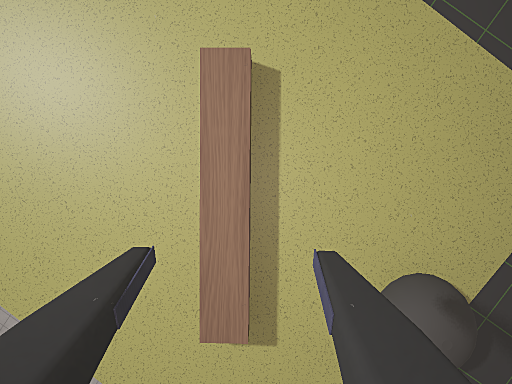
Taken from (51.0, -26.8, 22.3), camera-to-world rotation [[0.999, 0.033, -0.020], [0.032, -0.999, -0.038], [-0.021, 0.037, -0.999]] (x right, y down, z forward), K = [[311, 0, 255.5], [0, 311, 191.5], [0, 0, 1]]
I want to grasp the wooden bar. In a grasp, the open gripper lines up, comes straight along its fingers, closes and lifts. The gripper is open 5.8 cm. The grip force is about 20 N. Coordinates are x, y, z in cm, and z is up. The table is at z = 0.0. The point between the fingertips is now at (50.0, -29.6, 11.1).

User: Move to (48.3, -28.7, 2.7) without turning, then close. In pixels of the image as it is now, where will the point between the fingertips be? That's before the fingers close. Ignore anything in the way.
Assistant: (220, 208)

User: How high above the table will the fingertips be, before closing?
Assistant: 2.7 cm

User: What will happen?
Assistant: The fingers miss it, and close on air.
